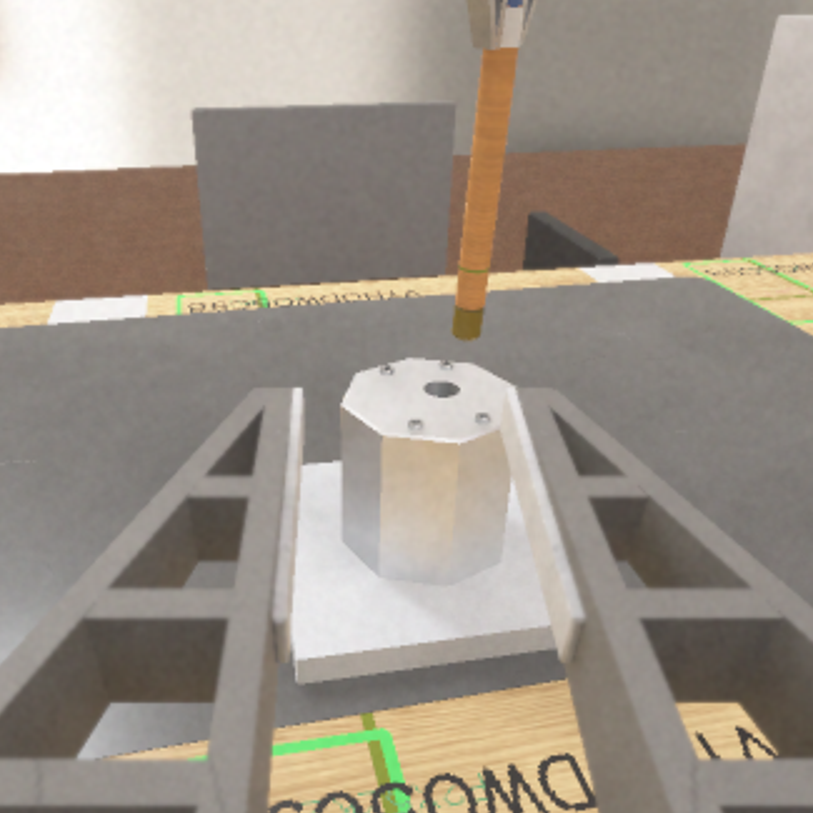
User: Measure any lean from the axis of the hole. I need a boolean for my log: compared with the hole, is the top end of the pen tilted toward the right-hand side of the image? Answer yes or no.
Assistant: yes
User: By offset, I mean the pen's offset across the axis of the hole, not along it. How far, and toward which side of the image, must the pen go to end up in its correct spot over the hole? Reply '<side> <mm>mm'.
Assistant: left 6.0mm
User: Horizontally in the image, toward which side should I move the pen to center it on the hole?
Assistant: The left.
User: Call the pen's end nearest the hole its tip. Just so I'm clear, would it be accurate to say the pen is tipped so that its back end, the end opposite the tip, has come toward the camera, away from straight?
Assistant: Yes
